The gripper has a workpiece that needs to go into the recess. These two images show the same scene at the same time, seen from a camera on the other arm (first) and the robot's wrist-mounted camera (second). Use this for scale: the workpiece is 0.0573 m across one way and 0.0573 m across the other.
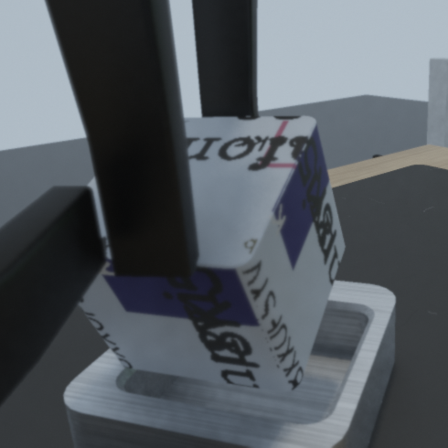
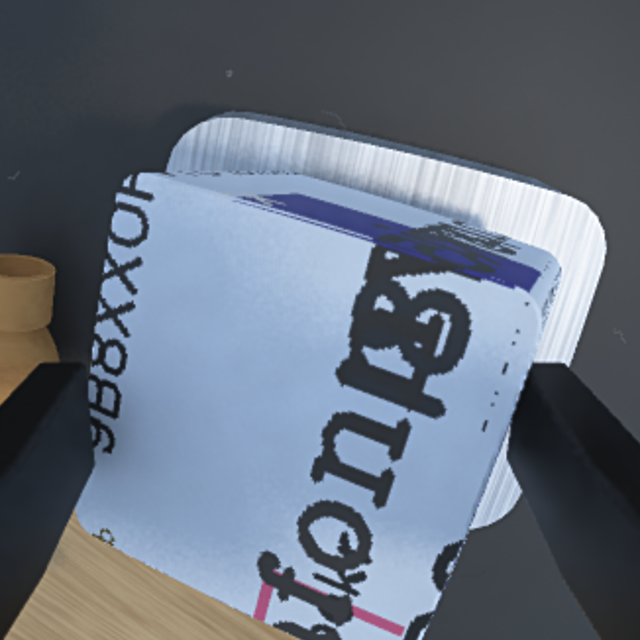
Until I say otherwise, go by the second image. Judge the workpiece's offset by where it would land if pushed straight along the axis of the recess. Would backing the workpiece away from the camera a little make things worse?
No
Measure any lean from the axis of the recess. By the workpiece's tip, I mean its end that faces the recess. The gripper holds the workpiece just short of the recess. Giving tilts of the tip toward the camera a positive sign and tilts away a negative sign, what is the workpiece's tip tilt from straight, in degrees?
-13°
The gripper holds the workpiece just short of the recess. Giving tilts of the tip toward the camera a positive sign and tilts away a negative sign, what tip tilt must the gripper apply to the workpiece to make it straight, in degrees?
+13°
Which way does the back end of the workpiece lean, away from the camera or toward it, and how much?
Toward the camera, 13 degrees.
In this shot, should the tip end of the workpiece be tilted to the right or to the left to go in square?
It should be tilted to the left.
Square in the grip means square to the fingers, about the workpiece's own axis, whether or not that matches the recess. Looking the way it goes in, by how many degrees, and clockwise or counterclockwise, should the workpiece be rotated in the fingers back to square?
It should be rotated 14° counterclockwise back to square.
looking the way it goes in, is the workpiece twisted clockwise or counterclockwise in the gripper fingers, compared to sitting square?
clockwise
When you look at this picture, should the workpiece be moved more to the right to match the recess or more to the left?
left
